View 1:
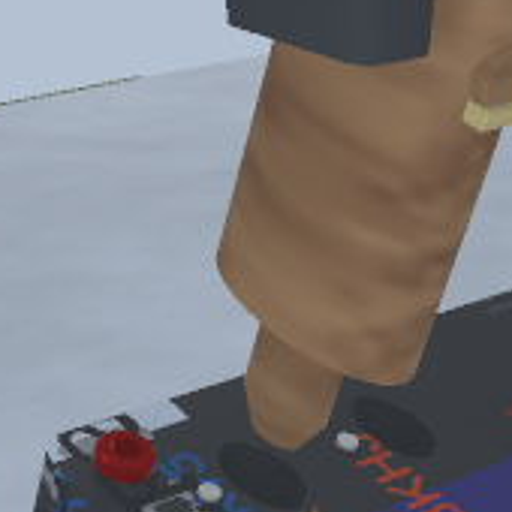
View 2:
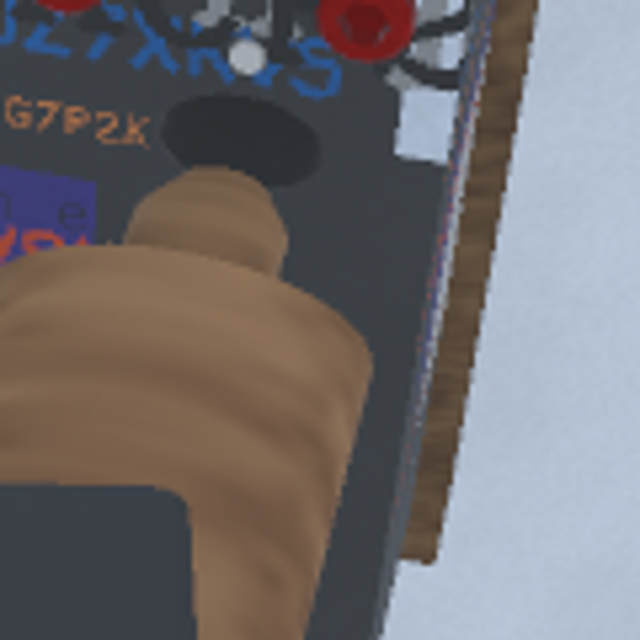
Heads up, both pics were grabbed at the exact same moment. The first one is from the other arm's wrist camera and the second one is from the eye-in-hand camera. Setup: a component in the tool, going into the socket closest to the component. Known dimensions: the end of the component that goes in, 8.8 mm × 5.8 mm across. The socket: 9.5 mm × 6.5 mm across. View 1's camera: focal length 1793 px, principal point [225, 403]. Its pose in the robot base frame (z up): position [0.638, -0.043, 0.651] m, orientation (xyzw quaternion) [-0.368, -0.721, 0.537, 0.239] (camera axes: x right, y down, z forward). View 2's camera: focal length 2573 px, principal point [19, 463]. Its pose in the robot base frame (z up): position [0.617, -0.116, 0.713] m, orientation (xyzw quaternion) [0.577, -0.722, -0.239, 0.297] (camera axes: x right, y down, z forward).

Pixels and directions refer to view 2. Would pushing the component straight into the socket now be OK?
Yes. It's lined up and straight, so guide it straight in.

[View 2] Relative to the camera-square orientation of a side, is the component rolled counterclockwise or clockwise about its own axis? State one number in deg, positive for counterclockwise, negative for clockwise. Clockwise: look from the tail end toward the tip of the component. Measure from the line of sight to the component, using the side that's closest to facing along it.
11

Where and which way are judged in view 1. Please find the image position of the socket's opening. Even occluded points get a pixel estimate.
[262, 474]

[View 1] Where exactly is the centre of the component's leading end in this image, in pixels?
[276, 430]

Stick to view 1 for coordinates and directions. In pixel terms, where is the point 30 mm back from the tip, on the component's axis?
[372, 119]

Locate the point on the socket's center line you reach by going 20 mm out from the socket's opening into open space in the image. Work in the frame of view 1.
[322, 282]

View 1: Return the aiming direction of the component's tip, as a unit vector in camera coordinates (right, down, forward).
[-0.22, 0.79, 0.57]

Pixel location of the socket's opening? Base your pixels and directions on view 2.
[239, 143]

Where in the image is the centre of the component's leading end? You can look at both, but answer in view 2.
[222, 193]

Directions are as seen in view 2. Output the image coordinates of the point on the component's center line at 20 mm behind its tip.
[142, 425]

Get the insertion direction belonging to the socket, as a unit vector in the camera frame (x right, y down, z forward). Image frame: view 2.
[0.26, -0.67, 0.70]

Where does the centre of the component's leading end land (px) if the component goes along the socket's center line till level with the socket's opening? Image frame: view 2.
[239, 143]

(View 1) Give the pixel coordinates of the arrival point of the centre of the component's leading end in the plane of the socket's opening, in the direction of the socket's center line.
[262, 474]
